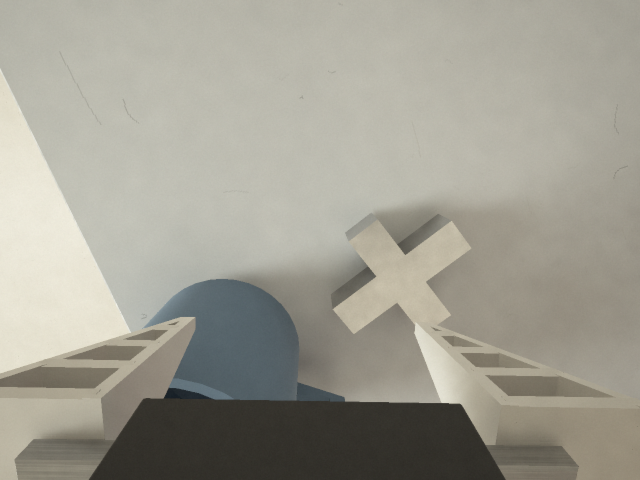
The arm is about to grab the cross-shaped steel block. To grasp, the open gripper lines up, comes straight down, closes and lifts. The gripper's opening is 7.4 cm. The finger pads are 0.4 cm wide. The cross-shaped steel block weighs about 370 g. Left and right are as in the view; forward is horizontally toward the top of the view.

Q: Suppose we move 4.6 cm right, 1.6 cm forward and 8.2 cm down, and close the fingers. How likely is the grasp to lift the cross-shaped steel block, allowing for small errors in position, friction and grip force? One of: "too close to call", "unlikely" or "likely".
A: too close to call

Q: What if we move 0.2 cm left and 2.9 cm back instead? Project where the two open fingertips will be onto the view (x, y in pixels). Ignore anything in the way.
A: [195, 398] and [405, 402]

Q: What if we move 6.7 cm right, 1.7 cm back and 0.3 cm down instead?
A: [391, 361] and [595, 365]

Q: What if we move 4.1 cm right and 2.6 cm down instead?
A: [316, 294] and [498, 298]

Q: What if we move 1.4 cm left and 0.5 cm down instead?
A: [158, 316] and [370, 321]
